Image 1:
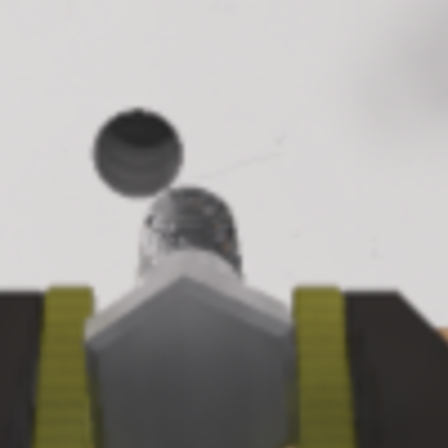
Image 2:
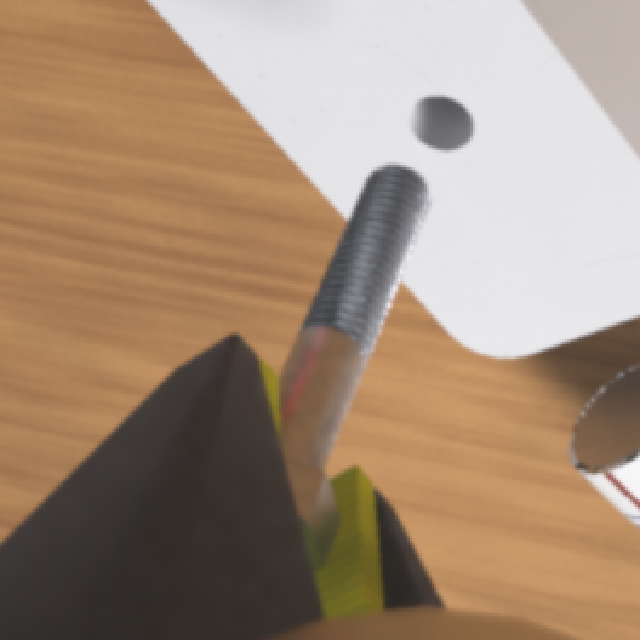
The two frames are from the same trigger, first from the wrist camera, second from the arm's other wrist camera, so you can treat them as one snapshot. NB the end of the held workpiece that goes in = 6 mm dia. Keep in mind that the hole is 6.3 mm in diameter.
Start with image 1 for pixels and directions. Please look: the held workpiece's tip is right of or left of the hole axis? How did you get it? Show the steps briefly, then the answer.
Leading end at (189,230), hole at (138,154)
Gap along the axis ≈ 14.9 mm
Pushed straight in, it lands at (188,189)
Its miss has a component of 49.9 px right
Scale that way ≈ 14.49 px/mm
Offset = 49.9 / 14.49 = 3.4 mm
Answer: right
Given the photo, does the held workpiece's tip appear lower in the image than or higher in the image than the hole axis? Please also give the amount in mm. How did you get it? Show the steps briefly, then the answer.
Leading end at (189,230), hole at (138,154)
Gap along the axis ≈ 14.9 mm
Pushed straight in, it lands at (188,189)
Its miss has a component of 35.6 px down in the image
Scale that way ≈ 14.35 px/mm
Offset = 35.6 / 14.35 = 2.5 mm
Answer: 2.5 mm lower
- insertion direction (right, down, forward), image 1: [0.00, -0.25, 0.97]
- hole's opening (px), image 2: (441,123)
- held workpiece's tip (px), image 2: (399,189)
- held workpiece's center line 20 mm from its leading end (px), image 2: (329,355)
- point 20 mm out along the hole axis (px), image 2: (382,266)
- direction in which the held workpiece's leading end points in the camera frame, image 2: [0.32, -0.75, 0.58]
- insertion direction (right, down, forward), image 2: [0.32, -0.75, 0.58]
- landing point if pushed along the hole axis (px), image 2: (443,85)
